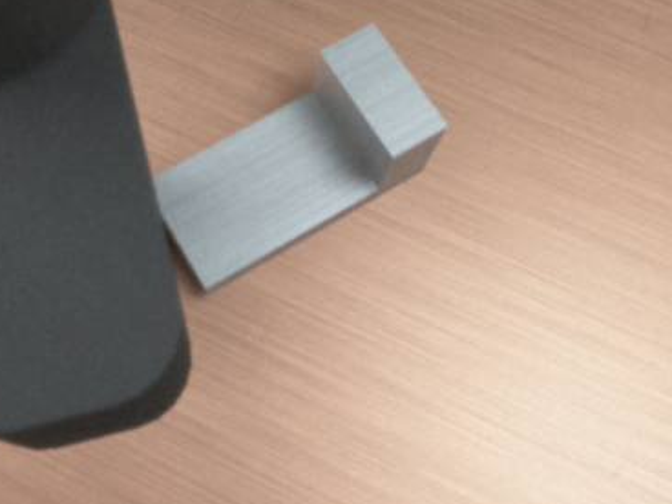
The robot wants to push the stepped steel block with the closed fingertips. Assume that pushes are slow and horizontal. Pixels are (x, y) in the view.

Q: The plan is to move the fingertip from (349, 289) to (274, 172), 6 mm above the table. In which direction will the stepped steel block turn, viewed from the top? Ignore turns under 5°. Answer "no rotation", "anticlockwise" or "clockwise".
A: clockwise
